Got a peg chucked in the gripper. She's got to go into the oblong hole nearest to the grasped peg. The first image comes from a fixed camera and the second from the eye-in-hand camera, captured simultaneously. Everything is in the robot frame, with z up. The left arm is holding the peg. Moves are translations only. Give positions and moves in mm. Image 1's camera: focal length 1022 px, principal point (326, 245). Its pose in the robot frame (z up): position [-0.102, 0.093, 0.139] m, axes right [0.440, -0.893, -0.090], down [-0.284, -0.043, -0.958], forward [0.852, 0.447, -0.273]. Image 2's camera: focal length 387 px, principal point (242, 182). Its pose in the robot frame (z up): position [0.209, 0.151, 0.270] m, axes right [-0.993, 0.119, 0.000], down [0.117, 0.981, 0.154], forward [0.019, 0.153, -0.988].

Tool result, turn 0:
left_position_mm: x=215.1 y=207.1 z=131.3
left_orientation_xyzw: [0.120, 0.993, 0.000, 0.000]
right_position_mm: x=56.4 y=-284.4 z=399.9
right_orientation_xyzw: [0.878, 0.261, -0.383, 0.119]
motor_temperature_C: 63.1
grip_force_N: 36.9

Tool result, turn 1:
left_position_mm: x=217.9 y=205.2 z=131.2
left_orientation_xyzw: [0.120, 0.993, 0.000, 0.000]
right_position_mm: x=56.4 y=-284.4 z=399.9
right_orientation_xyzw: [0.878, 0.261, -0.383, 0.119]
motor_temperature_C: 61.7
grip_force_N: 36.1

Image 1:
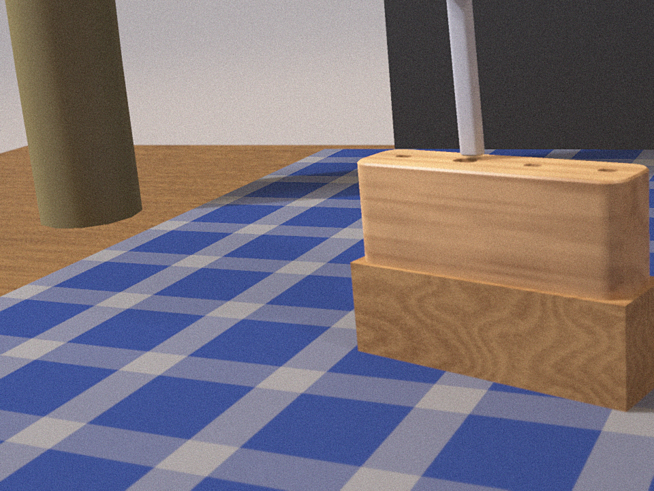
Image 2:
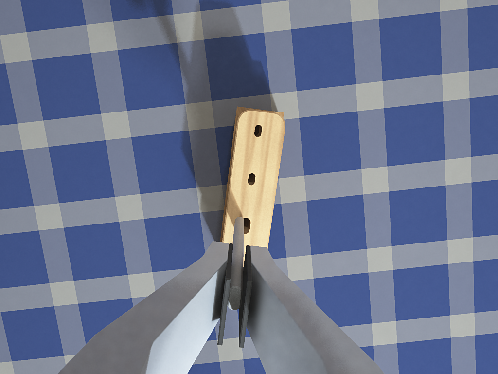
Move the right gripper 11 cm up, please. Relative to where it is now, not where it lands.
x=0.0 y=0.0 z=110.0
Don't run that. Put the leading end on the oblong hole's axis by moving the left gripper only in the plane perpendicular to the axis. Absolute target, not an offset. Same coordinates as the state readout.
x=214.8 y=206.9 z=131.2
